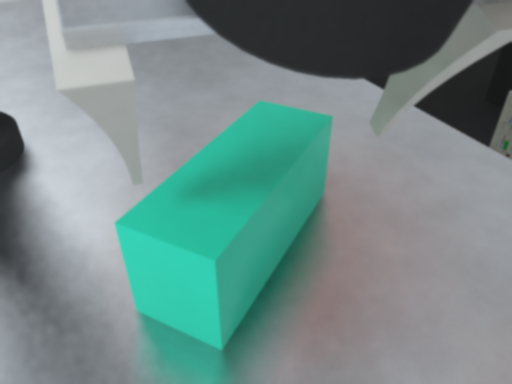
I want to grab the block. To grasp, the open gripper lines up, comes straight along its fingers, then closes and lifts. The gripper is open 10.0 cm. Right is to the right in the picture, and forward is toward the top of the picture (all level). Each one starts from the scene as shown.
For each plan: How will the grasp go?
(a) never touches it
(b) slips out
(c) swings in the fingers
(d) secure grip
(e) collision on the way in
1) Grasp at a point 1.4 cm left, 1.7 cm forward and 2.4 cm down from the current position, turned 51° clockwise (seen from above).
d
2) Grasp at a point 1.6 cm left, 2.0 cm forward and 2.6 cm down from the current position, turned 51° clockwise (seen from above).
d
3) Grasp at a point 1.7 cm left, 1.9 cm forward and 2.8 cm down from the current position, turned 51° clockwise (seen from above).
d
